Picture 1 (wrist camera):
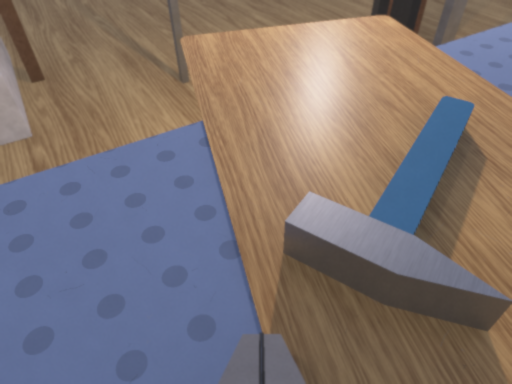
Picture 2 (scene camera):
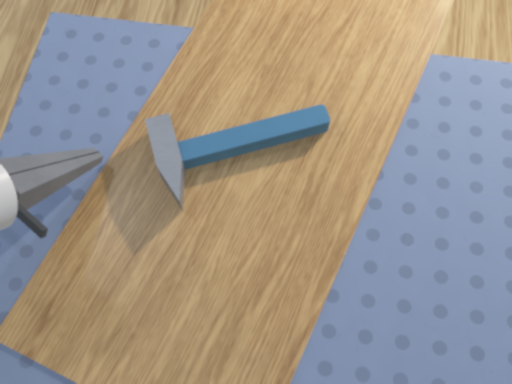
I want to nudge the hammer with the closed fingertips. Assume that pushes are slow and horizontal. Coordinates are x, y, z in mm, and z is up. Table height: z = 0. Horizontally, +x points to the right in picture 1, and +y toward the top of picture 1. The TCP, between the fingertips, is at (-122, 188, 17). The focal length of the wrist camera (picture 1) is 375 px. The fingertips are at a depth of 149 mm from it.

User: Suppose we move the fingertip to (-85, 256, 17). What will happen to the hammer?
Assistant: It slides, and turns clockwise by about 30° (seen from above).
